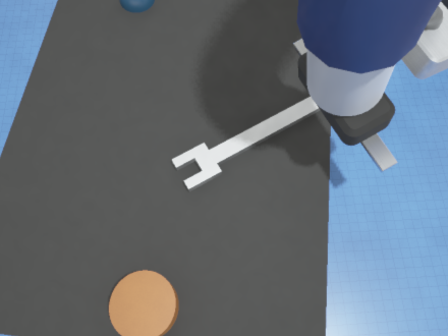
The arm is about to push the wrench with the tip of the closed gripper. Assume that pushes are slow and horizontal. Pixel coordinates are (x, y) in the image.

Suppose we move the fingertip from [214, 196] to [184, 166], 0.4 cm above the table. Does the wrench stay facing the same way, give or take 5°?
No.
